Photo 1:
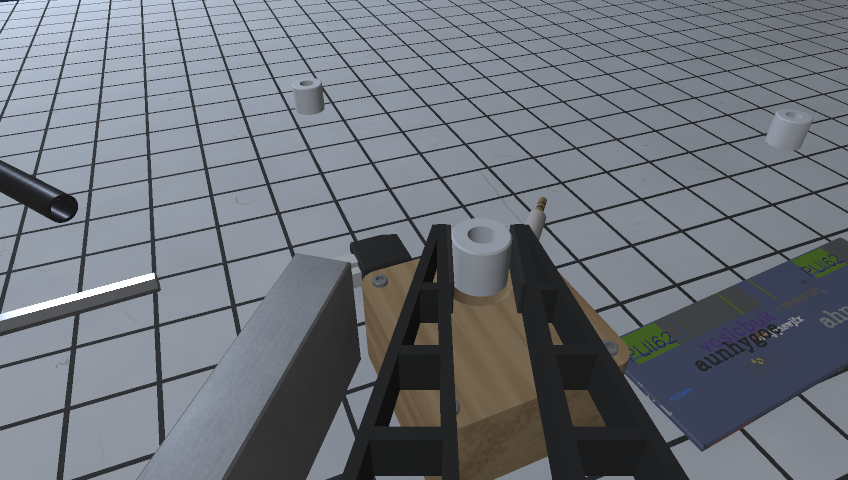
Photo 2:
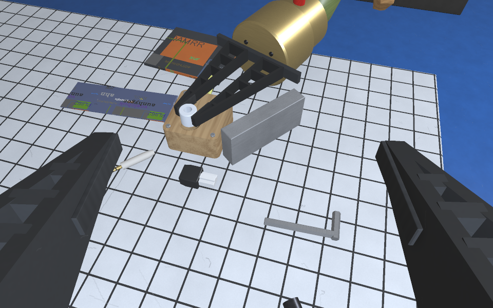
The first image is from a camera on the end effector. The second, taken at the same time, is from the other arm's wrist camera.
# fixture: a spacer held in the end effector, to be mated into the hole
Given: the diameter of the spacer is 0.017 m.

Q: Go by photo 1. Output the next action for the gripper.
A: Shift the spacer 0.1 cm left. Then push it straight in.
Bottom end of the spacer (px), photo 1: (478, 276)
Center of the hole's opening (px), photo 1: (476, 280)
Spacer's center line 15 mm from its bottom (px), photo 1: (481, 236)
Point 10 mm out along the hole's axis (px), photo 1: (478, 254)
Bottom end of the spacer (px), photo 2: (189, 120)
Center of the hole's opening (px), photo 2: (190, 122)
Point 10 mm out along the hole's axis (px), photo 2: (188, 115)
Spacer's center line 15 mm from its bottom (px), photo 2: (187, 109)
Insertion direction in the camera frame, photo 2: [0.00, 0.60, 0.80]
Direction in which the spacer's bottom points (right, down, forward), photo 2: [-0.01, 0.59, 0.80]
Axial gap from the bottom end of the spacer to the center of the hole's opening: 0.2 cm
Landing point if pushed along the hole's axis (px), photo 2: (190, 121)
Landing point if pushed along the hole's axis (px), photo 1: (478, 280)
